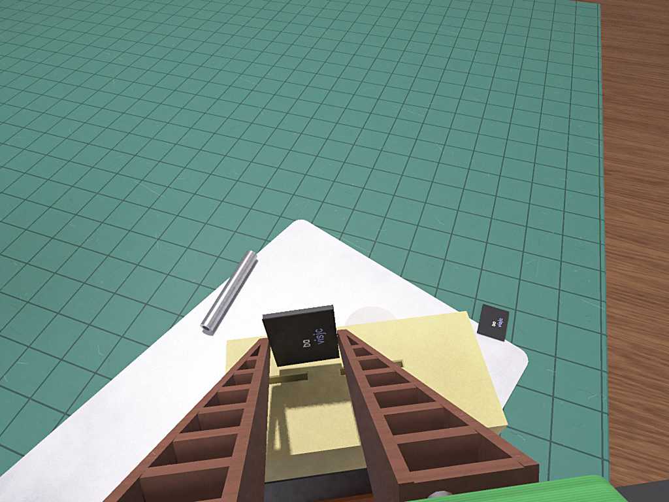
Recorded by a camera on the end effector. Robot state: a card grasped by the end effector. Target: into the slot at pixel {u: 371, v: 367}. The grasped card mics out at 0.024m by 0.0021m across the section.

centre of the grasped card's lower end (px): (308, 360)
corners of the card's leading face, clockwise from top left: (277, 362), (339, 353), (339, 358), (277, 367)
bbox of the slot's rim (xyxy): [339, 360, 403, 374]
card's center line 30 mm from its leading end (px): (298, 315)
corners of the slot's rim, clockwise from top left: (339, 368), (402, 360), (403, 366), (340, 374)
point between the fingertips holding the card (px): (303, 339)
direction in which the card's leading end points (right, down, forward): [0.07, 0.68, 0.73]
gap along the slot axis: 3.7 mm
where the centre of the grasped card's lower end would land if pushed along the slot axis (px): (309, 364)
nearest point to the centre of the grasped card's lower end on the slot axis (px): (372, 363)
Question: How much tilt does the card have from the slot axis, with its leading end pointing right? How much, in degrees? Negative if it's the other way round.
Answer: 3
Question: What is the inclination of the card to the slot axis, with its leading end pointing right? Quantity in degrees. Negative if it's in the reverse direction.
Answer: 3
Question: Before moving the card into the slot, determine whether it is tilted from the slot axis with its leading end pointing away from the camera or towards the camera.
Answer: towards
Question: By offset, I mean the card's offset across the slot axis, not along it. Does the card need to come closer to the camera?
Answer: Yes.
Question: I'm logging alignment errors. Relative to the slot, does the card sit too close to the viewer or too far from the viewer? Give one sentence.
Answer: It sits too far from the viewer.
